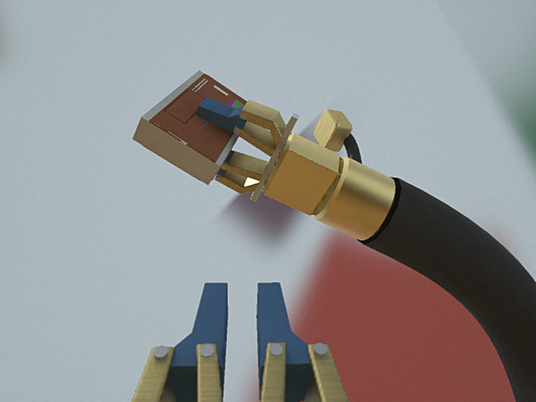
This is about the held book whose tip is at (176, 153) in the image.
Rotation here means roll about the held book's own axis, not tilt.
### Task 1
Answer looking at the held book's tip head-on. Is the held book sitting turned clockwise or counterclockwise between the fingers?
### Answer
Clockwise
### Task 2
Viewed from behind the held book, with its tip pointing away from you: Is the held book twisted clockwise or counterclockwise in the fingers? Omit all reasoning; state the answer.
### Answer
Counterclockwise
